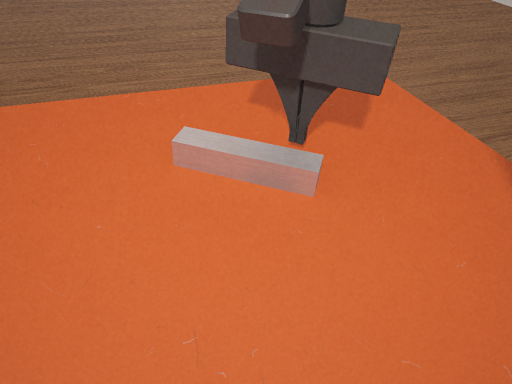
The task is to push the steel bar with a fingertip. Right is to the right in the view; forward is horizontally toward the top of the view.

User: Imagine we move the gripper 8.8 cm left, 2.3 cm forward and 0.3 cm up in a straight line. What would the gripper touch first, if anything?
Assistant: Nothing
